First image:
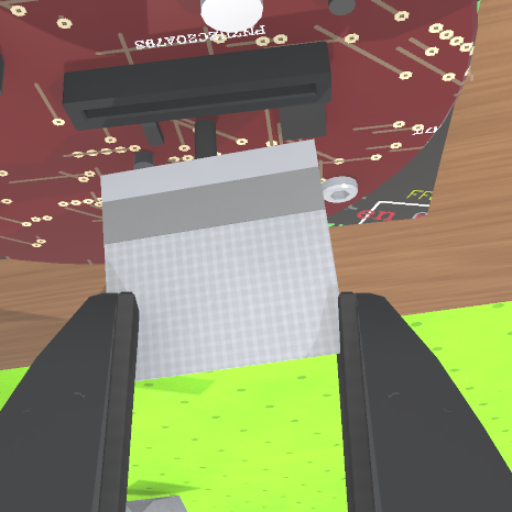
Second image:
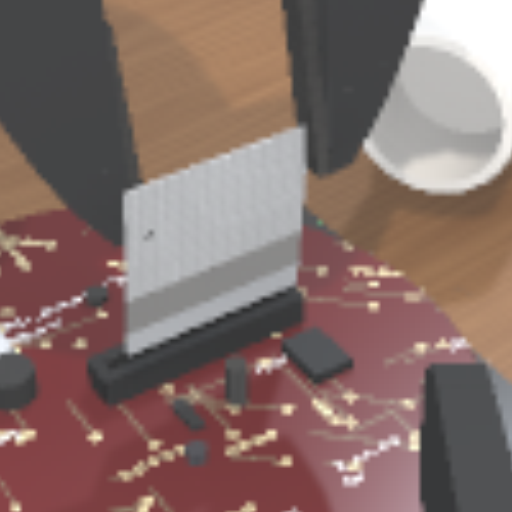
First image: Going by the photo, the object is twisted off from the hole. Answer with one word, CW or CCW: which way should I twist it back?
CW
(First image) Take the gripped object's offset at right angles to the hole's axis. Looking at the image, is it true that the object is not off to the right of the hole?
No
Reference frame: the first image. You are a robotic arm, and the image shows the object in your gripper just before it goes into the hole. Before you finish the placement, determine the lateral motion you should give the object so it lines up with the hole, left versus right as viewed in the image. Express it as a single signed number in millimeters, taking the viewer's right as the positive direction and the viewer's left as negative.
-0.8 mm
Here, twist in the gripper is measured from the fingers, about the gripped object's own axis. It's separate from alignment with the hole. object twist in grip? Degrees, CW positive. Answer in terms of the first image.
-9°
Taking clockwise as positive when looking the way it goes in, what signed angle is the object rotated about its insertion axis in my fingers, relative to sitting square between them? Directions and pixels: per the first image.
-9°
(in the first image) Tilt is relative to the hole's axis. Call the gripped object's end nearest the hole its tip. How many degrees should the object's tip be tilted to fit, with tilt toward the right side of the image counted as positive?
3°
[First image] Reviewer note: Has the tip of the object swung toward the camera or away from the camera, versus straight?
The tip has swung 5° toward the camera.
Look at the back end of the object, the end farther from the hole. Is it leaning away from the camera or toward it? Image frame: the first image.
Away
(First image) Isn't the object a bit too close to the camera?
No
